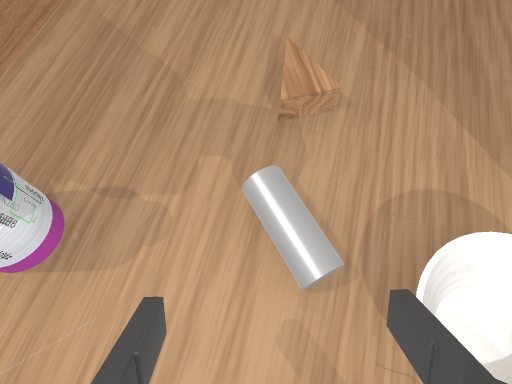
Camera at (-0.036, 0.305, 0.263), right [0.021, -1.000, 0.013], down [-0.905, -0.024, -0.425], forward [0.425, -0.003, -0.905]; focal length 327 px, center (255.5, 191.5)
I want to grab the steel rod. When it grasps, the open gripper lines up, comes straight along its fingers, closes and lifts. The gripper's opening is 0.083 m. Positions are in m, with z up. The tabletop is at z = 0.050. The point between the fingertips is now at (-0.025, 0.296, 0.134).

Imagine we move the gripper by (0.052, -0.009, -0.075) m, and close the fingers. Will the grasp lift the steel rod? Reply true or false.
true
